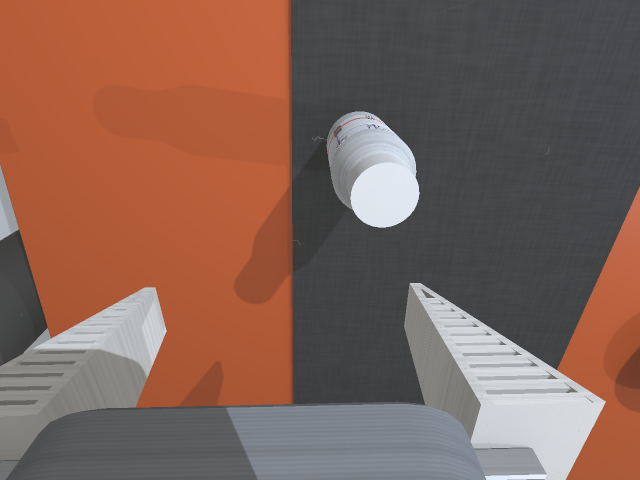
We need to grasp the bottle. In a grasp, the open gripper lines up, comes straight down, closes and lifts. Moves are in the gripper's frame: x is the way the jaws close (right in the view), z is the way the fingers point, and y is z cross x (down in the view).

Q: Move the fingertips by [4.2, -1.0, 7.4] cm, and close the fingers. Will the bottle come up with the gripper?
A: Yes.
